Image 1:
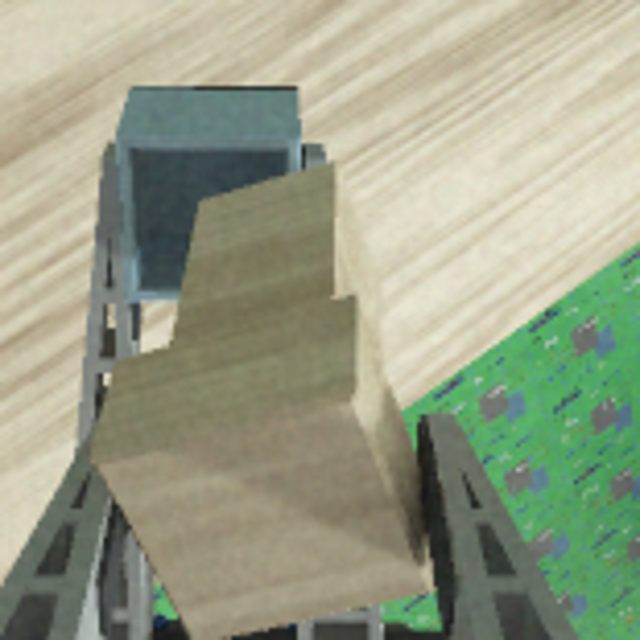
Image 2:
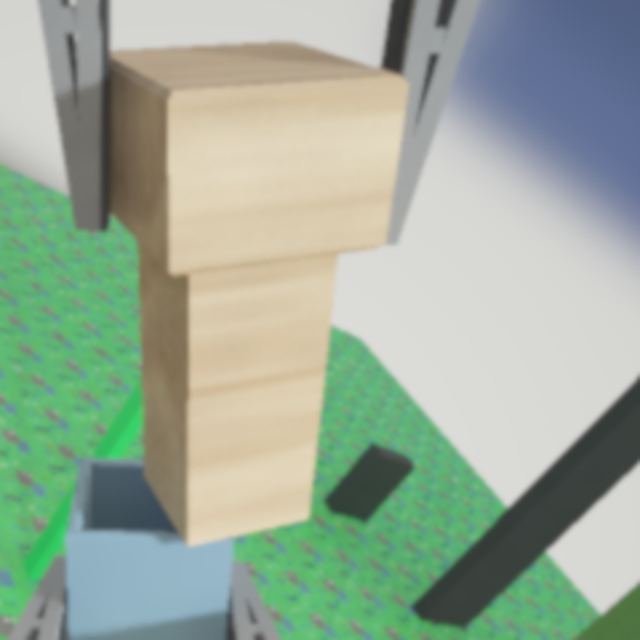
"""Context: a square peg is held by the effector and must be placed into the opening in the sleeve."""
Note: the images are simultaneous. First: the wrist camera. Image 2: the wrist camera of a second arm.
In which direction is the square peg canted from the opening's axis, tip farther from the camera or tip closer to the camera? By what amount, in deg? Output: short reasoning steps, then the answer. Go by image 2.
If it were straight, the square peg would be seen about 60° from end-on
It's seen about 55° from end-on
Its rear end leans 60 - 55 = 5° closer to the camera, so its tip points farther from the camera
=> 5 degrees farther
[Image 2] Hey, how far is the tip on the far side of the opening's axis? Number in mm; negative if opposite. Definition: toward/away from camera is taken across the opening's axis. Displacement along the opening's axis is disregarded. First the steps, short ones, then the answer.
Image 2: tip at (223, 496), opening at (151, 495)
Image 1: tip at (291, 241), opening at (209, 222)
Let g be the gap along the axis, d the offset away from image 2's camera, and s the offset to the right in image 2
s ≈ 15.0 mm
In image 2 it looks 0.2 mm out along the axis: 0.86 g + 0.5 d - 0.02 s = 0.2
In image 1 it looks 1.6 mm out along the axis: 0.4 g - 0.91 d - 0.07 s = 1.6
Solving: g = 1.8 mm, d = -2.1 mm
=> -2.1
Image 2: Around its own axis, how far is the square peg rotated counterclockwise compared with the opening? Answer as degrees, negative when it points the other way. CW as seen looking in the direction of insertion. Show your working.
Across its tip, its midline runs from (164, 509) to (280, 484)
Matched to the opening, that would run from (161, 497) to (285, 496)
So it's rolled about 20° counterclockwise
=> 20
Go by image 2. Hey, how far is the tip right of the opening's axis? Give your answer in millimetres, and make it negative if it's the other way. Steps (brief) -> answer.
Tip at (223, 496), opening at (151, 495)
Gap along the axis ≈ 1.9 mm
Pushed straight in, it lands at (222, 504)
Its miss has a component of 71.8 px right
Scale that way ≈ 4.77 px/mm
Offset = 71.8 / 4.77 = 15.1 mm
=> 15.1
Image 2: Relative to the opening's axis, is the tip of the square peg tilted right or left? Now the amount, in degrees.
2 degrees right
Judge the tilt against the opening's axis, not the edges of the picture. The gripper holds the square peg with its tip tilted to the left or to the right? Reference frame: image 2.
The tip is tilted to the right.
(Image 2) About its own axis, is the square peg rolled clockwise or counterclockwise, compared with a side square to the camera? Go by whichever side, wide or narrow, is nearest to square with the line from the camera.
Counterclockwise
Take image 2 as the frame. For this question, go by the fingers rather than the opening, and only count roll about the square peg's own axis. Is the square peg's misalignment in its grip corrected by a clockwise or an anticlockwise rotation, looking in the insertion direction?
Clockwise
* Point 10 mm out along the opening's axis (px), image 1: (207, 244)
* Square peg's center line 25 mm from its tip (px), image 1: (285, 314)
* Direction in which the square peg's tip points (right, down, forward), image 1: [0.03, -0.58, 0.82]
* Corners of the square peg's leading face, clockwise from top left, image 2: (144, 476), (254, 454), (308, 518), (187, 546)
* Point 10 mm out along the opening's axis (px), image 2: (152, 453)
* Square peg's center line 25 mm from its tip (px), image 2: (227, 388)
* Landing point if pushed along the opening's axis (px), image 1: (291, 237)
